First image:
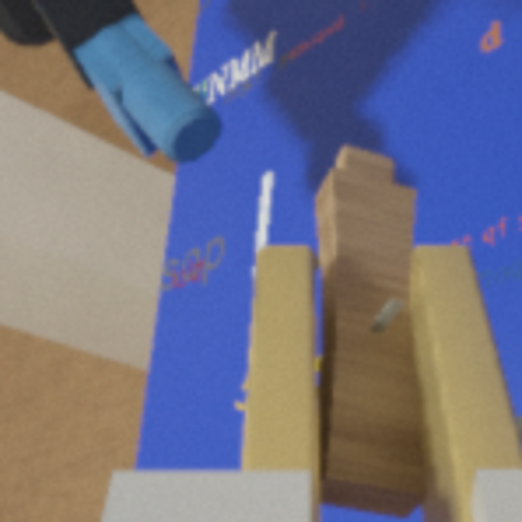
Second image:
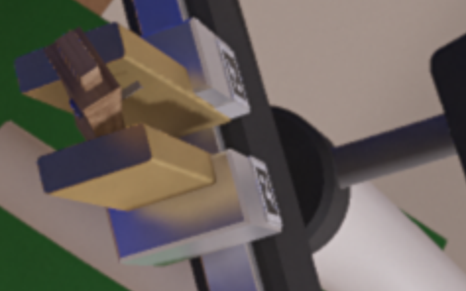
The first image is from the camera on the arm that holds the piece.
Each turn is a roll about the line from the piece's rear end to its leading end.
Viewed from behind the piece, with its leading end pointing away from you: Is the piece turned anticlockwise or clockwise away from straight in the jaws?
clockwise
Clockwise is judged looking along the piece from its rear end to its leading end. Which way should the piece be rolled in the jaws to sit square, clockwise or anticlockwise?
anticlockwise
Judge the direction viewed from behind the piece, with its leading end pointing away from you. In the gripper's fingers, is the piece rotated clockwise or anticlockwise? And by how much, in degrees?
19° clockwise
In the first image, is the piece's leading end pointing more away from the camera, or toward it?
away
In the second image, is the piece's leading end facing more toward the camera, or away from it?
toward
